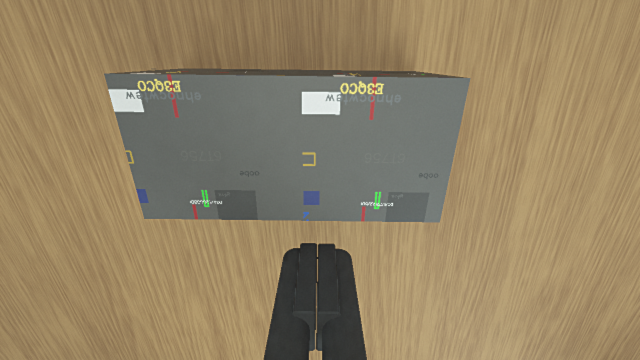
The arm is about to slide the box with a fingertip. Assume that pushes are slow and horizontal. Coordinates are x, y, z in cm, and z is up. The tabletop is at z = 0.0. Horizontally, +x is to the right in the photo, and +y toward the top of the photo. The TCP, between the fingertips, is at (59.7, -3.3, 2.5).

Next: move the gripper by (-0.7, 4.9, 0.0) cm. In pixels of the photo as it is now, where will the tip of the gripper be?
(299, 152)

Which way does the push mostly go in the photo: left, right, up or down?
up

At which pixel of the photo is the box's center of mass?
(296, 135)

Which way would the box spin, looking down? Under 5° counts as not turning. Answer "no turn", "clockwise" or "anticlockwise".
no turn

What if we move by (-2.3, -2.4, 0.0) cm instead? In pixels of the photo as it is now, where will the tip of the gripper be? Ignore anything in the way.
(269, 300)
